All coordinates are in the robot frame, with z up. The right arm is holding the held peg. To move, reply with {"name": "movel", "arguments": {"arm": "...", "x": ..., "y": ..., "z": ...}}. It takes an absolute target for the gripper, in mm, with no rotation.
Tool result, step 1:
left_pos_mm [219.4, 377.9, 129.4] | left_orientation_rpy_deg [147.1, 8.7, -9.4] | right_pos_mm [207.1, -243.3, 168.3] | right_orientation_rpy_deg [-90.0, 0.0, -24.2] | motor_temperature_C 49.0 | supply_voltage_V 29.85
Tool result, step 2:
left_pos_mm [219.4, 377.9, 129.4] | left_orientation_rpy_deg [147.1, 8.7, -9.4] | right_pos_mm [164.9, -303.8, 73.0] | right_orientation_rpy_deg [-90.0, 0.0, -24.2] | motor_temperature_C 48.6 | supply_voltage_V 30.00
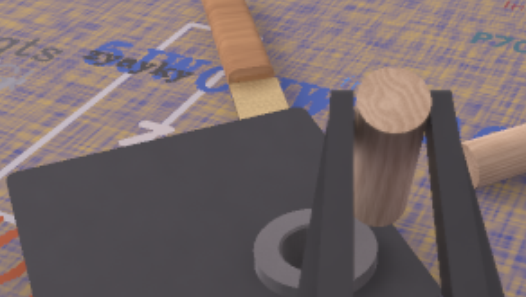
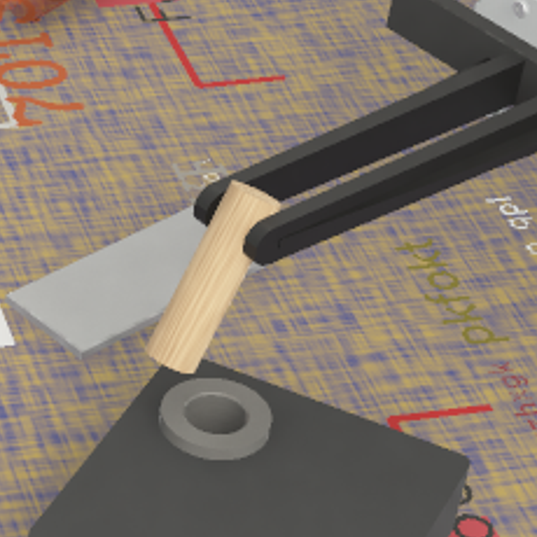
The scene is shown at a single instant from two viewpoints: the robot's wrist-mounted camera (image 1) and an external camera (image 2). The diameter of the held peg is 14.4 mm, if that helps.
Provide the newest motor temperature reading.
48.6 C
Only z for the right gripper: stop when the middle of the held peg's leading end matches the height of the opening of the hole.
{"name": "movel", "arguments": {"arm": "right", "x": 164.9, "y": -303.8, "z": 62.7}}
